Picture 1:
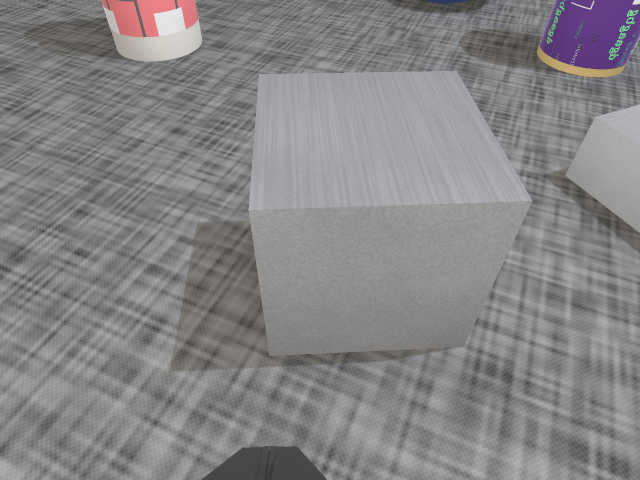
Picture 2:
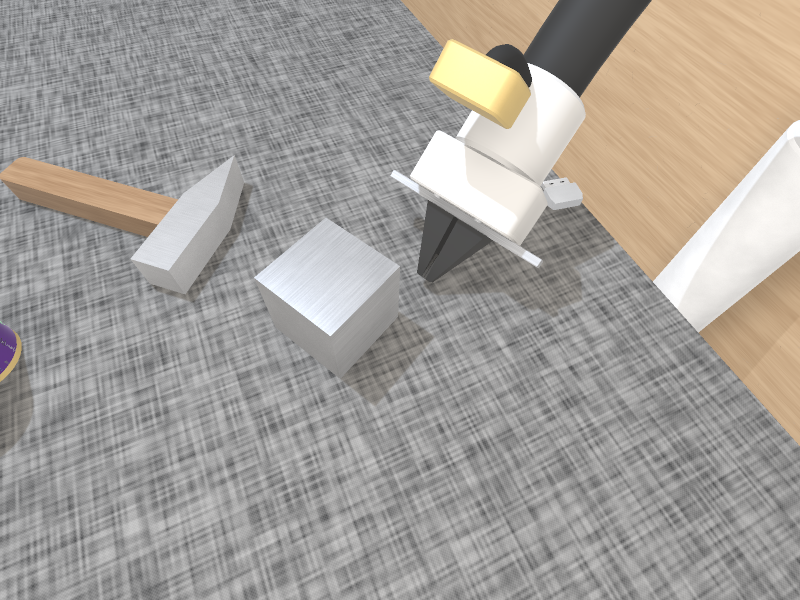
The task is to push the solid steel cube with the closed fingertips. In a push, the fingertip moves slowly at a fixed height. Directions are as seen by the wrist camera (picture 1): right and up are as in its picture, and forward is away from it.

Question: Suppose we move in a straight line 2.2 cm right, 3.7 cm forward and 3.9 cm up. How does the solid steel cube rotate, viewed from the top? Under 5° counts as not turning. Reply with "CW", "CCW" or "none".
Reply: none
